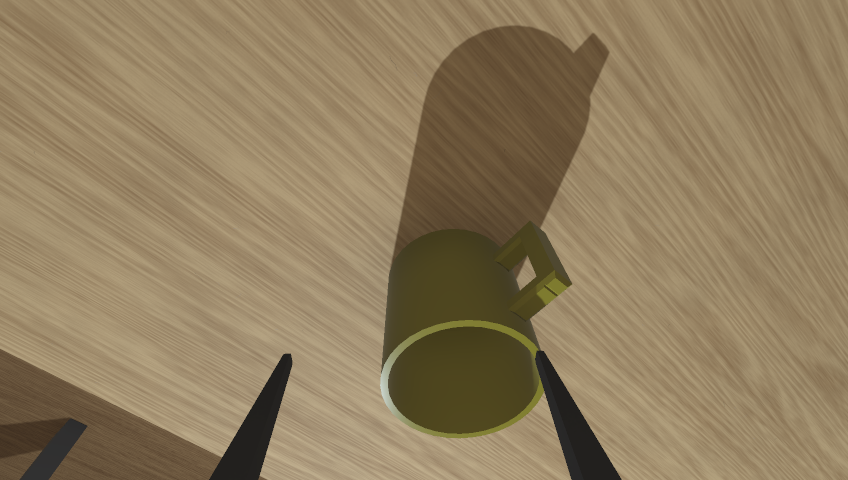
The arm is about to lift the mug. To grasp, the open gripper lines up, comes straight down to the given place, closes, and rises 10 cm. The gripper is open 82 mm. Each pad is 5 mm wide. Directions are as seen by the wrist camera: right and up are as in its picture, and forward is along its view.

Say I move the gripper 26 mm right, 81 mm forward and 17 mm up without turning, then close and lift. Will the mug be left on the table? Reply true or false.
false

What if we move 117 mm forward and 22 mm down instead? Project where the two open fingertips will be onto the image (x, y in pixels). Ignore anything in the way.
(349, 342) and (487, 341)

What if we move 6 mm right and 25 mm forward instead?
(325, 341) and (535, 338)

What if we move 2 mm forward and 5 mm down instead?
(293, 372) and (534, 369)

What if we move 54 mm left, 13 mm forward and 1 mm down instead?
(153, 351) and (379, 349)
